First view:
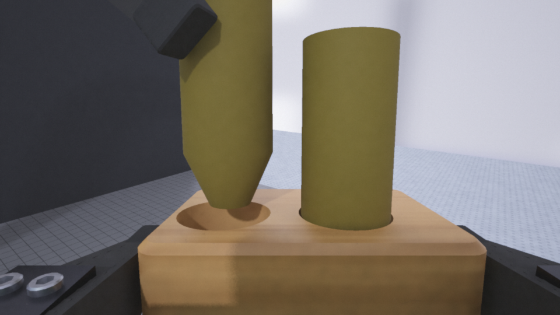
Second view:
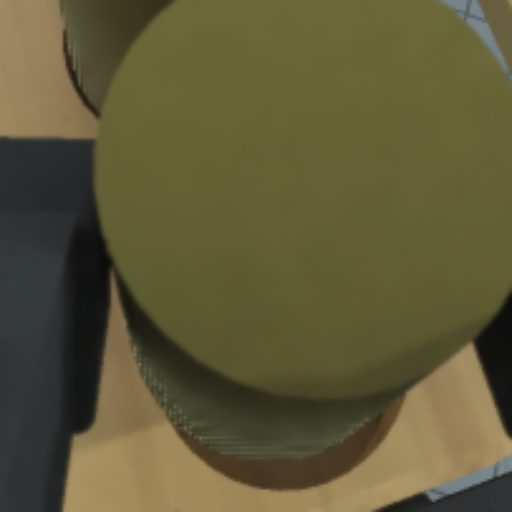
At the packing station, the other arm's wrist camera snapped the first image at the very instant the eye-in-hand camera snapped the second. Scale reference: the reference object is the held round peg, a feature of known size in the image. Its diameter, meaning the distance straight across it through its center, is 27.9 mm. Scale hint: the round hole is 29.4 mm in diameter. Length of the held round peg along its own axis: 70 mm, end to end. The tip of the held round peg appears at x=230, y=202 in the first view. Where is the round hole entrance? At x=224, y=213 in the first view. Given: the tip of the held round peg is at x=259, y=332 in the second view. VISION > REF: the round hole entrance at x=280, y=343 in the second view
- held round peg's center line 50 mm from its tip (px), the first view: x=226, y=43
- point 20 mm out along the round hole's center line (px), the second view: x=294, y=312
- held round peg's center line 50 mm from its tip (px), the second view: x=292, y=229
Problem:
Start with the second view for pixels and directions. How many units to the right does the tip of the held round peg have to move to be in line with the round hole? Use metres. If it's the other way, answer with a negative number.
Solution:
0.003
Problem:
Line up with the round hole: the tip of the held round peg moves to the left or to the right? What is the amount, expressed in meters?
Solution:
right, 0.003 m
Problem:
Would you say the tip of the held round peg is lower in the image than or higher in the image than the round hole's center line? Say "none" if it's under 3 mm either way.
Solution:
none
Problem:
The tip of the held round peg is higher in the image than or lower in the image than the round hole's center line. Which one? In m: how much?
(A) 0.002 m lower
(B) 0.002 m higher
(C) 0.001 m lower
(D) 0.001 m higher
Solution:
D
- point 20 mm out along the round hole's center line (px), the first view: x=223, y=150
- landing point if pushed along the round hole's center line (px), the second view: x=258, y=336
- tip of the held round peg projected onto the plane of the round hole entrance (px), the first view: x=230, y=210
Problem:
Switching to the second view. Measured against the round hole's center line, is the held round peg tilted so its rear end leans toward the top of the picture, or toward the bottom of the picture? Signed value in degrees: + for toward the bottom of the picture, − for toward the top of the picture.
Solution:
0
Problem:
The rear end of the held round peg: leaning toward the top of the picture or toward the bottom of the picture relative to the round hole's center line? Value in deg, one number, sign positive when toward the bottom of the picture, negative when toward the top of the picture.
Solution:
0
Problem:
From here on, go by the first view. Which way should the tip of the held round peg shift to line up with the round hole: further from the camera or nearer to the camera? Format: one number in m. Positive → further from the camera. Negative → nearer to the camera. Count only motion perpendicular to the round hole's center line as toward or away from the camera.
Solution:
-0.002
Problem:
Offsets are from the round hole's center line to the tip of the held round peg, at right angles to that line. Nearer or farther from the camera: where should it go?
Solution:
nearer
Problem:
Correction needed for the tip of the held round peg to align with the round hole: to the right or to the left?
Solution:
left
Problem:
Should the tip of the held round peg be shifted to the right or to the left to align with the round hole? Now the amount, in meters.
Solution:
left, 0.002 m
